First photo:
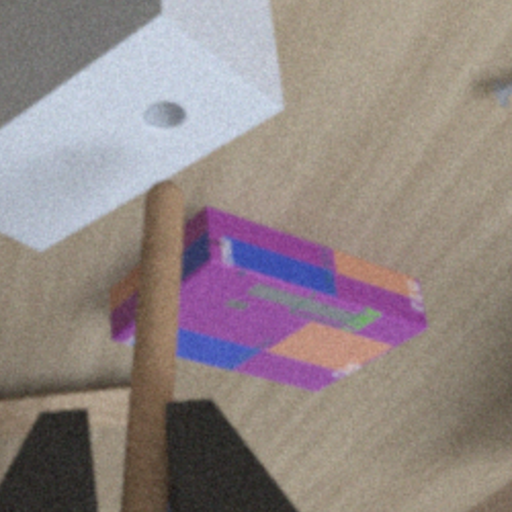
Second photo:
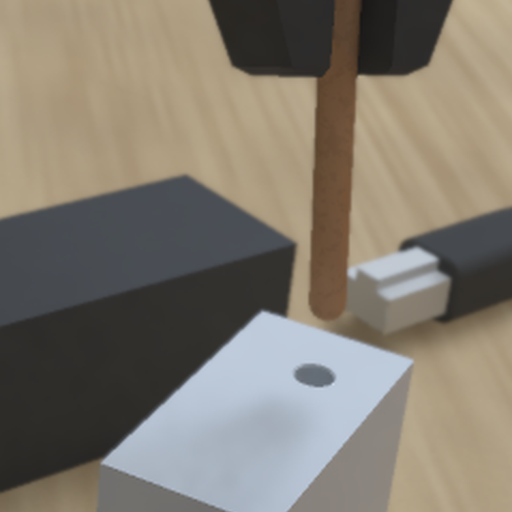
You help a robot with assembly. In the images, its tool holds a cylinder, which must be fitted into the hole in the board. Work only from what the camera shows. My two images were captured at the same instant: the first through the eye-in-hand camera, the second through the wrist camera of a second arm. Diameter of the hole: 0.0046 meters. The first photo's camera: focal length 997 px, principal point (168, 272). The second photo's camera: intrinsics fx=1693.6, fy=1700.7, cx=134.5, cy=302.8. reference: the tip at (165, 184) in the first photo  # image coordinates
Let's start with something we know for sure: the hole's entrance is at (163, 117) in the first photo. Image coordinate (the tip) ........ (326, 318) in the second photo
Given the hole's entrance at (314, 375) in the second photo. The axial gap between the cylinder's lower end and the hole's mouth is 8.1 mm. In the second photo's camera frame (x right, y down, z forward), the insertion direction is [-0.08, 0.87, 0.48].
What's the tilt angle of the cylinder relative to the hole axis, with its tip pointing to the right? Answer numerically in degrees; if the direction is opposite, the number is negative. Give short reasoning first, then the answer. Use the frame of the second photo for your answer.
Tip at (326, 318)
30 mm back along its center line: (337, 65)
If it were straight, that would be at (364, 62)
The difference has a component of 26.7 px to the left
At about 9.85 px/mm, that's 26.7 / 9.85 = 2.7 mm
Its rear end leans asin(2.7 / 30) = 5° that way, so its tip points to the right
Answer: +5

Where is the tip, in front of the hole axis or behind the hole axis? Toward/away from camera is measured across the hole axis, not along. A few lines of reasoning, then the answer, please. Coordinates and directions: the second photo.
The second photo: tip at (326, 318), hole at (314, 375)
The first photo: tip at (165, 184), hole at (163, 117)
Let g be the gap along the axis, d the offset away from the second photo's camera, and s the offset to the right in the second photo
s ≈ 0.5 mm
In the second photo it looks 6.4 mm out along the axis: 0.86 g + 0.51 d = 6.4
In the first photo it looks 7.0 mm out along the axis: 0.76 g - 0.55 d + 0.33 s = 7.0
Solving: g = 8.1 mm, d = -1.2 mm
Answer: In front

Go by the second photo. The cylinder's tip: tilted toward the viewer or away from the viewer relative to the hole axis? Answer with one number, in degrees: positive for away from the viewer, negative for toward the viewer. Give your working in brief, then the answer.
Tip at (326, 318)
30 mm back along its center line: (337, 65)
If it were straight, that would be at (364, 62)
The difference has a component of 4.9 px toward the viewer
At about 3.41 px/mm, that's 4.9 / 3.41 = 1.4 mm
Its rear end leans asin(1.4 / 30) = 3° that way, so its tip points away from the viewer
Answer: +3
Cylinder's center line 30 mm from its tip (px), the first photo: (147, 454)
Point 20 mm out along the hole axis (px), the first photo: (173, 274)
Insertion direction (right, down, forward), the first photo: [-0.05, -0.85, 0.52]
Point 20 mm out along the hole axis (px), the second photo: (337, 216)
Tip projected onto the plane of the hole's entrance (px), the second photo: (317, 380)
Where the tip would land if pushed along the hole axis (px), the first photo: (162, 124)

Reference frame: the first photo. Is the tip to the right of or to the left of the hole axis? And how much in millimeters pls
Left, 0.2 mm
